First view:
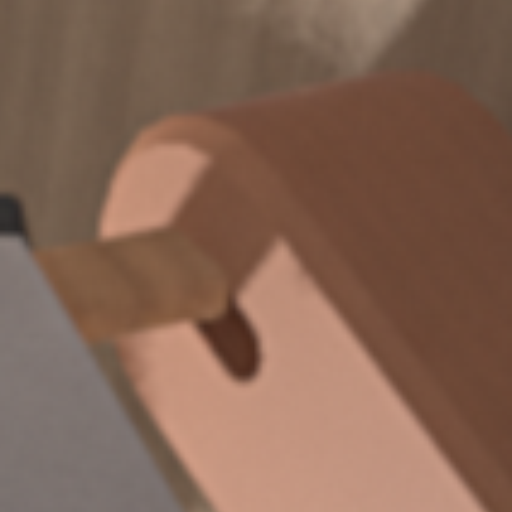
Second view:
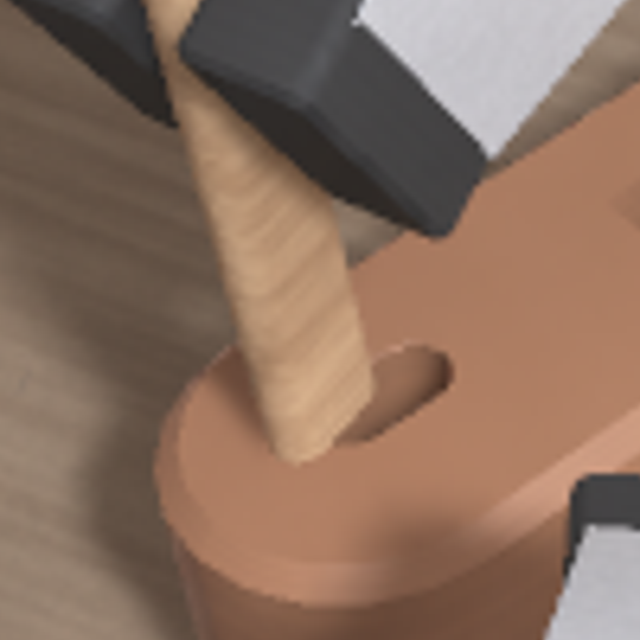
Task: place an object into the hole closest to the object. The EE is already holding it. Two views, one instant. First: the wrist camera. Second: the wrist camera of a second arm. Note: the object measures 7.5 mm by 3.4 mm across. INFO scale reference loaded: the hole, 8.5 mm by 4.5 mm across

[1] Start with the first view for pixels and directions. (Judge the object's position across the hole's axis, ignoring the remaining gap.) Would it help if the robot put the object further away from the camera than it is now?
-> No
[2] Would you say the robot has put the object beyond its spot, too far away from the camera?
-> Yes
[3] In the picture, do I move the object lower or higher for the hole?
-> Move it lower in the picture.
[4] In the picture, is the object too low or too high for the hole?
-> It's too high in the picture.
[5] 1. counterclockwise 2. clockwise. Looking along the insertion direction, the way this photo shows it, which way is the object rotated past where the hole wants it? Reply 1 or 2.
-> 1
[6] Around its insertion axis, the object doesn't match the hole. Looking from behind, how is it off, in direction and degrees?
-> Counter-clockwise by 16°
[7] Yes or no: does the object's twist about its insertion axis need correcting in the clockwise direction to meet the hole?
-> Yes
